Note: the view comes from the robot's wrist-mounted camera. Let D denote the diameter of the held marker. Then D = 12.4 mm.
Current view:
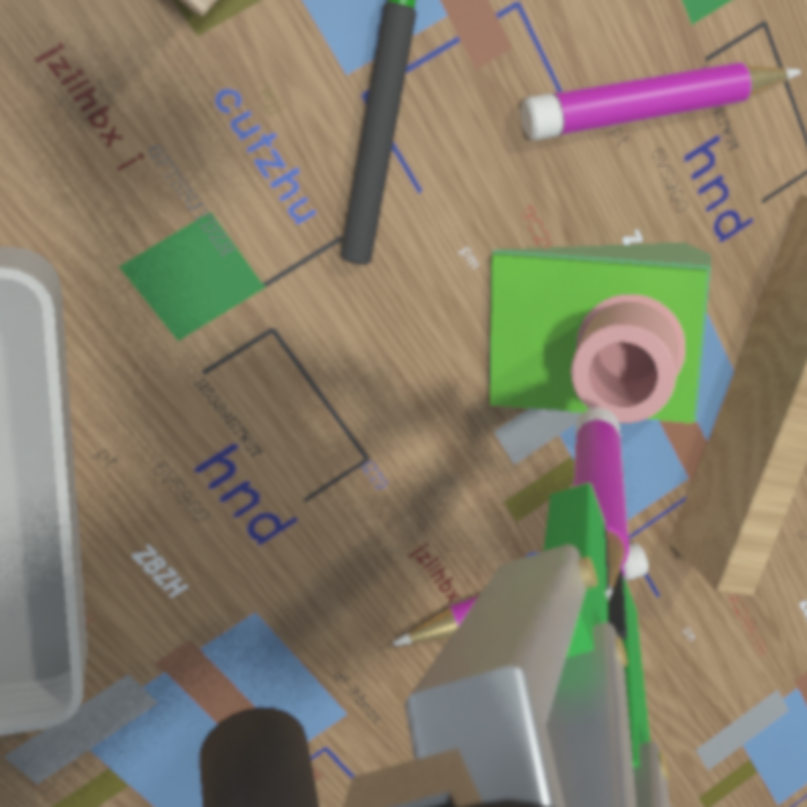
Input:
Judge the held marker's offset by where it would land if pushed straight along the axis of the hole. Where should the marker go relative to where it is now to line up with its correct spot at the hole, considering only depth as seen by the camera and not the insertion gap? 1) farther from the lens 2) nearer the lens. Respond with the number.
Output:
2
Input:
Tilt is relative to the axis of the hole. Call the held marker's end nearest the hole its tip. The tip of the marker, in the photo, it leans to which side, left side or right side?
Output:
left
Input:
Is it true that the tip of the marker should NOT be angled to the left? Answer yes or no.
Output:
yes
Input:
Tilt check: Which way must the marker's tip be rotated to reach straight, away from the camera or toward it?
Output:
The tip must be rotated 2.4° toward the camera.
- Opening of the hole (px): (623, 375)
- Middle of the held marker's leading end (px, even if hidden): (597, 427)
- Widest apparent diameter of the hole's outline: 70 px
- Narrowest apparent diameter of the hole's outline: 65 px
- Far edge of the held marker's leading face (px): (592, 443)
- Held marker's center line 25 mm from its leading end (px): (598, 462)
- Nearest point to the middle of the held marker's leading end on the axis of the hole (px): (619, 388)
